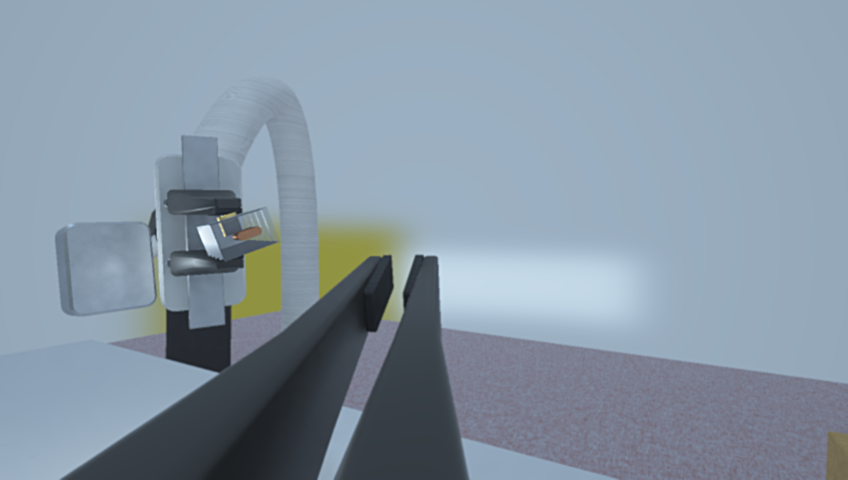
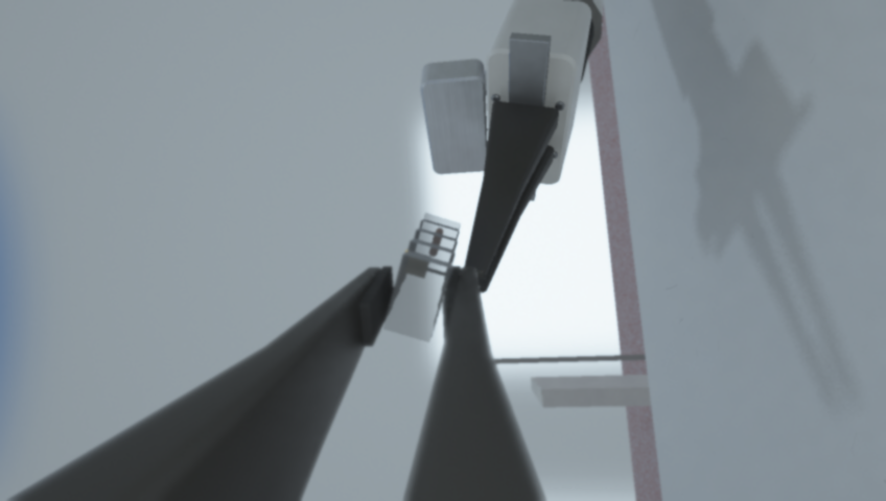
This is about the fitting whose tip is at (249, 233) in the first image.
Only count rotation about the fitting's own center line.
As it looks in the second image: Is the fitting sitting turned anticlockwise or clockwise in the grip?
clockwise
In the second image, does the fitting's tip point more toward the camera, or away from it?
away
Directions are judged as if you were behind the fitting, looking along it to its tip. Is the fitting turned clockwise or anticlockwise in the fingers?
clockwise
